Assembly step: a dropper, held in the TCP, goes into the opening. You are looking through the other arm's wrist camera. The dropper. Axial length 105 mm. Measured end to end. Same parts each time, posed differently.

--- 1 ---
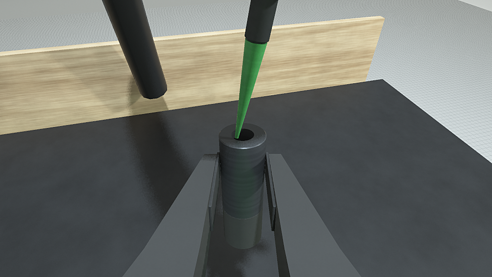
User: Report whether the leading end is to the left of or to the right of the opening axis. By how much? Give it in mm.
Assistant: Left, 2.8 mm

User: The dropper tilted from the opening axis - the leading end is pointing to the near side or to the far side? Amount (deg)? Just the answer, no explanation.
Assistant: Far side, 1°

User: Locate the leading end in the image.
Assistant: (236, 137)

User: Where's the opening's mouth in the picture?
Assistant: (242, 134)

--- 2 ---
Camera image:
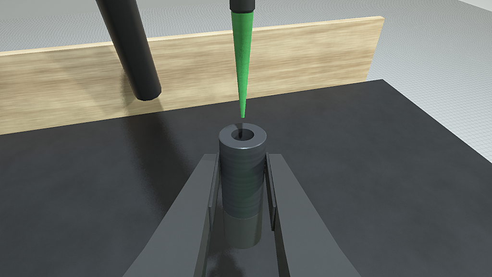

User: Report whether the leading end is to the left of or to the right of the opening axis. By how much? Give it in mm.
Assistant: 0.0 mm

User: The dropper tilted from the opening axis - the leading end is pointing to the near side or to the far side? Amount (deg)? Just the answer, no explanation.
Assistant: 0°

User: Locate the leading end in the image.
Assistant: (242, 117)

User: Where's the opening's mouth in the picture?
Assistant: (242, 134)

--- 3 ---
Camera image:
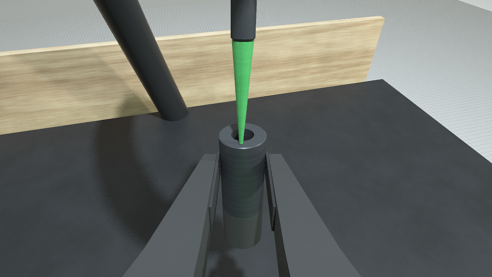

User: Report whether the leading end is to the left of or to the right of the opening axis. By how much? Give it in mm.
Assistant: Left, 0.8 mm

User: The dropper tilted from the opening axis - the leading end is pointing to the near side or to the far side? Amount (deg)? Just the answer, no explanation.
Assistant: Near side, 5°

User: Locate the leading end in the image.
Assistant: (241, 143)

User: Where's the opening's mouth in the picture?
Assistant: (242, 134)

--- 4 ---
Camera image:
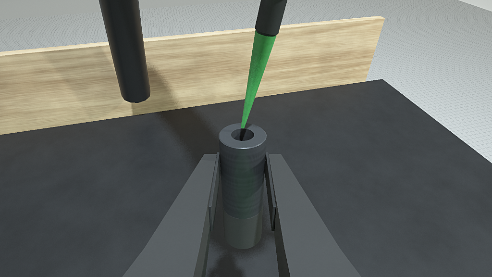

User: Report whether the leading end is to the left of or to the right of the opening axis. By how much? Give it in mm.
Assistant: 0.0 mm

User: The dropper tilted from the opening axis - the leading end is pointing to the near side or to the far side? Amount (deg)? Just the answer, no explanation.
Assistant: Far side, 2°

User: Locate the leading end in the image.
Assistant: (242, 127)

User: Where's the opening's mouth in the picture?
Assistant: (242, 134)

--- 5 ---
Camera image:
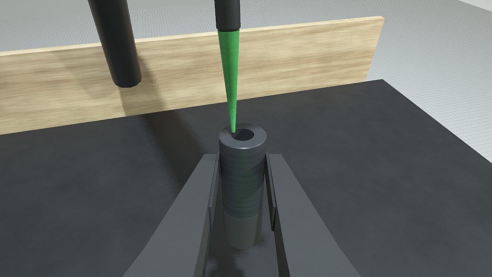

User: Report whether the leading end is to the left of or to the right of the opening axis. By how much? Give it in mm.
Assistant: Left, 4.3 mm

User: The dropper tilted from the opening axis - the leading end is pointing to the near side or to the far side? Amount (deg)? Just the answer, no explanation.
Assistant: Near side, 3°

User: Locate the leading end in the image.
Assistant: (233, 131)

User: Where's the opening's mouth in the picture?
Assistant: (242, 134)

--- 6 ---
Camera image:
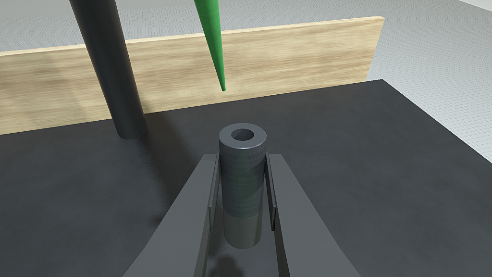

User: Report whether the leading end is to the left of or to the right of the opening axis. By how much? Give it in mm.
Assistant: Left, 8.2 mm

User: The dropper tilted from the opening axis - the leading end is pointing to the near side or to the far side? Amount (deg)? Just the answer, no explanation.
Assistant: Far side, 20°

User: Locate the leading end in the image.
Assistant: (223, 89)

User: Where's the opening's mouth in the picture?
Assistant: (242, 134)

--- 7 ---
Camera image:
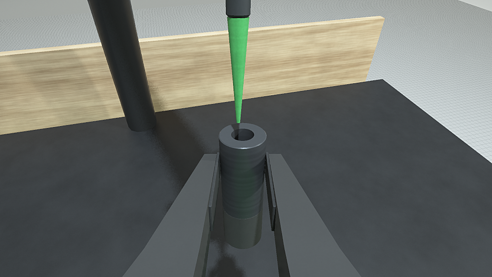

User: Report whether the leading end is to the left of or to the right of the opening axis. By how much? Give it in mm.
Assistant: Left, 2.0 mm

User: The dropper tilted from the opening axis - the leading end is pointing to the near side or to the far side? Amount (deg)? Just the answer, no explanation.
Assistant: Near side, 4°

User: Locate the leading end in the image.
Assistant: (238, 122)

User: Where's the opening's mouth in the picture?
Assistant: (242, 134)

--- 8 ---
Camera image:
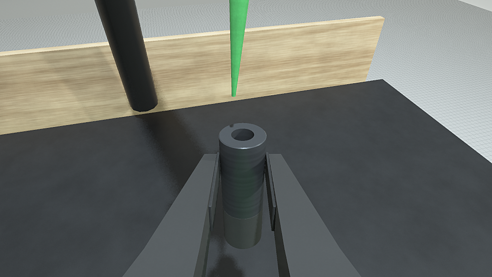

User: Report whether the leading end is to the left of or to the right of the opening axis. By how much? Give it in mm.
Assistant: Left, 3.9 mm

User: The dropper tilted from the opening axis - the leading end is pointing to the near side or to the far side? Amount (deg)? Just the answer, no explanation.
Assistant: Near side, 7°

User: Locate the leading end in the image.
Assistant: (233, 96)

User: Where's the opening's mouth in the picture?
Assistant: (242, 134)
